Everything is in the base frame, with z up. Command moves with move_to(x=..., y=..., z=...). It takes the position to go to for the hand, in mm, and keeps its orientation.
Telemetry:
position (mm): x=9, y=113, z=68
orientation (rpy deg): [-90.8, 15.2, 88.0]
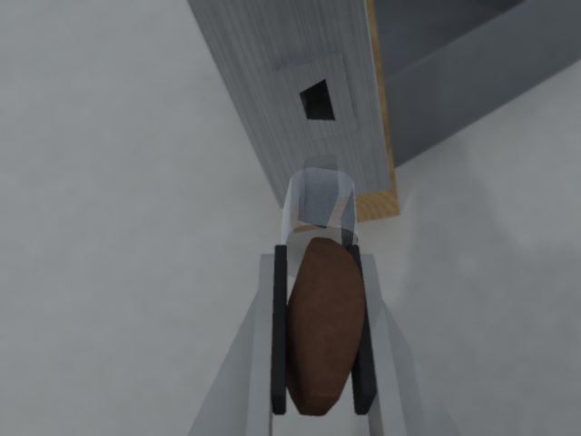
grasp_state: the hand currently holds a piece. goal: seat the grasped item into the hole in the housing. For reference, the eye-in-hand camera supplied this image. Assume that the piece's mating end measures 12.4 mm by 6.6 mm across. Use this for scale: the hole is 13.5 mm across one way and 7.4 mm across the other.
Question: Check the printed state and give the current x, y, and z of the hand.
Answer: x=9, y=113, z=68

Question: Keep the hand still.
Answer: move_to(x=9, y=113, z=68)
